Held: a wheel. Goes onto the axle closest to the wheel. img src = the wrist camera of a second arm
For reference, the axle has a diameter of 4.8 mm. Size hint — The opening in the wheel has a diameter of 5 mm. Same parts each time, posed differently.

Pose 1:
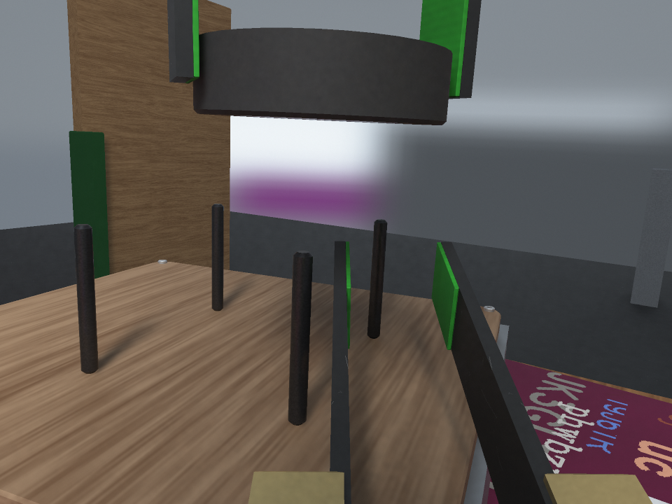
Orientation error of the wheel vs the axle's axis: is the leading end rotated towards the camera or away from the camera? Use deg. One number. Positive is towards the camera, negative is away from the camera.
-2
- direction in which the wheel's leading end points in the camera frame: [-0.05, 0.97, 0.24]
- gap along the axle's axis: 31 mm

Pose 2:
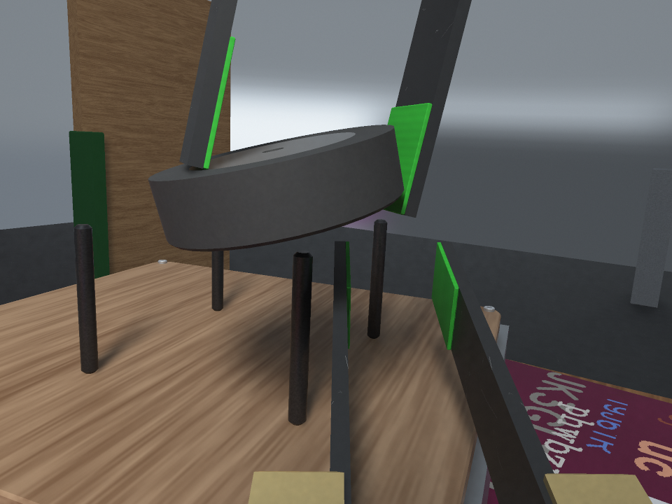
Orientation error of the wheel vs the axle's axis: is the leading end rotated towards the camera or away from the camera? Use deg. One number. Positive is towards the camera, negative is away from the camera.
-5
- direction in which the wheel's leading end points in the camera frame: [0.19, 0.94, 0.29]
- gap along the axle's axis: 10 mm

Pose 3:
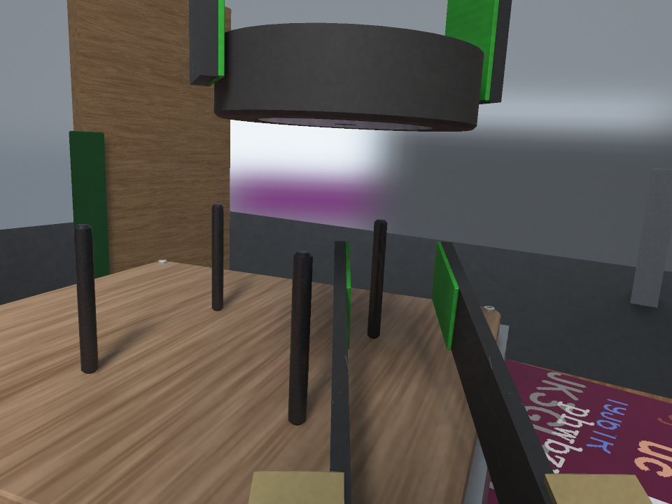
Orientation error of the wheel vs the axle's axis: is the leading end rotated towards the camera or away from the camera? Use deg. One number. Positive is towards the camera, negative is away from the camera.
0
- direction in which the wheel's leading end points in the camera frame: [-0.05, 0.98, 0.20]
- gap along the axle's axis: 30 mm

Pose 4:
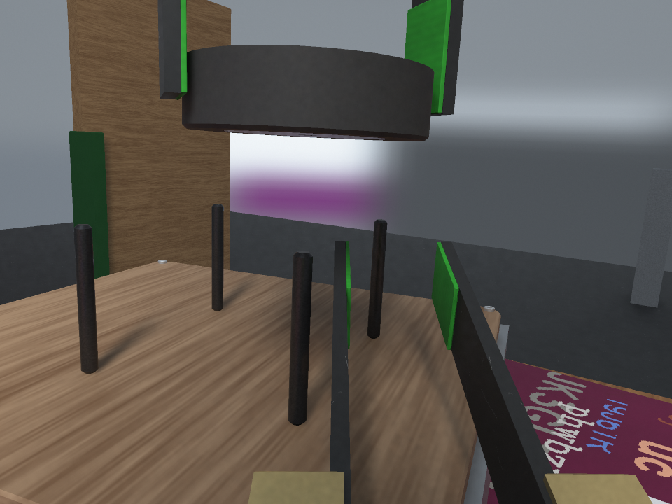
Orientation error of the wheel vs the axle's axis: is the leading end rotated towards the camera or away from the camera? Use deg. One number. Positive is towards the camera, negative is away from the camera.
0
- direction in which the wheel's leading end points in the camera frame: [-0.05, 0.98, 0.20]
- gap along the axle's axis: 27 mm

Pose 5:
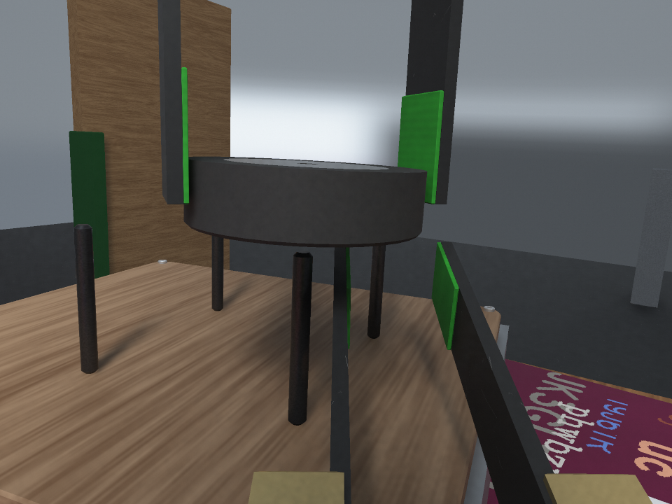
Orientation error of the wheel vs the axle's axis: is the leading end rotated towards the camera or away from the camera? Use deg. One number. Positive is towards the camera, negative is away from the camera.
0
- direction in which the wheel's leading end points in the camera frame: [-0.06, 0.98, 0.20]
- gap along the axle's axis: 6 mm
